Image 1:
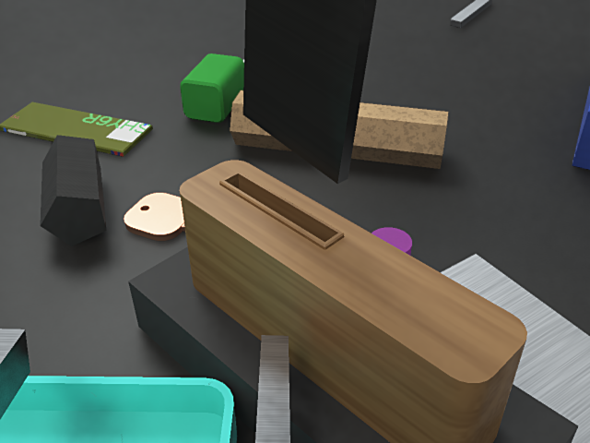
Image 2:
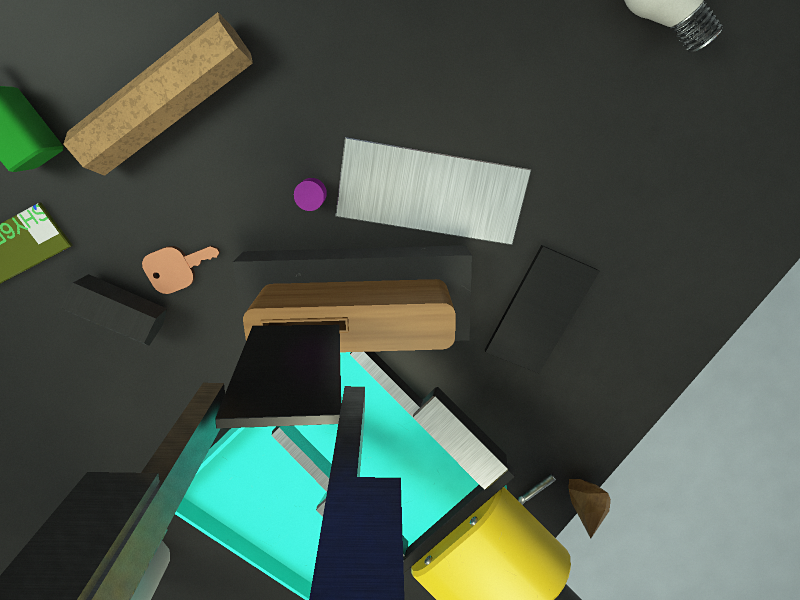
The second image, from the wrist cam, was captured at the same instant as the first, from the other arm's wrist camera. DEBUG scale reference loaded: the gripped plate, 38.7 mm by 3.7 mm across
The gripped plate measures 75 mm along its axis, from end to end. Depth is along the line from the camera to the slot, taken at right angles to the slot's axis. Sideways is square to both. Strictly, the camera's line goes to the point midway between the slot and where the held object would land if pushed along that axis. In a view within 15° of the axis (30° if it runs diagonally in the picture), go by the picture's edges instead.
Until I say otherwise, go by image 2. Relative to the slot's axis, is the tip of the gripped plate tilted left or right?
left
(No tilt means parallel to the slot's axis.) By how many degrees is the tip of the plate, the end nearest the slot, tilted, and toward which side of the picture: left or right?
5° to the left
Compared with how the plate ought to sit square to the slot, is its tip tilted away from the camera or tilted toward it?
Away from the camera
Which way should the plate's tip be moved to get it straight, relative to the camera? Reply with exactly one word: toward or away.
toward
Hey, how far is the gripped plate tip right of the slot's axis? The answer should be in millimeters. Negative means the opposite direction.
-3.1
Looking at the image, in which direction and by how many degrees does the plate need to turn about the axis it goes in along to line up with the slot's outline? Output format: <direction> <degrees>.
counterclockwise 4
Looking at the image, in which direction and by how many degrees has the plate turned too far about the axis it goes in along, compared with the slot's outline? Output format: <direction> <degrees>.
clockwise 4
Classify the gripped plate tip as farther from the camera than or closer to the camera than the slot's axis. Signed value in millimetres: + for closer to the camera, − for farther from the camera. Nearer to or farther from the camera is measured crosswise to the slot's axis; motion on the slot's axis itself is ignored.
+5.5
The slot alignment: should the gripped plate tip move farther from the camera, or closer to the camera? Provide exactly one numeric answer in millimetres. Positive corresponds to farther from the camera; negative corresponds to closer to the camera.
+5.5
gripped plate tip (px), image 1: (292, 145)
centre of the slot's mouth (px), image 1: (278, 205)
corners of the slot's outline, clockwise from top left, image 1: (224, 180), (238, 173), (338, 232), (324, 242)
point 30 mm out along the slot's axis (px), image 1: (275, 109)
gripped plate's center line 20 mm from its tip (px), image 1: (298, 79)
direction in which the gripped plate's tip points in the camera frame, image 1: [-0.07, 0.74, 0.66]
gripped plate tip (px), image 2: (296, 328)
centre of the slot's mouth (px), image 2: (304, 326)
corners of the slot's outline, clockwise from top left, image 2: (262, 322), (345, 320), (346, 330), (263, 332)
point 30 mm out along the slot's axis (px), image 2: (293, 354)
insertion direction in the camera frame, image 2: [-0.02, -0.35, 0.94]
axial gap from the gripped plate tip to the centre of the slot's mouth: 16.4 mm
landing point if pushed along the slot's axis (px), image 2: (302, 314)
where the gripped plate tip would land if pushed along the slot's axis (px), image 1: (293, 195)
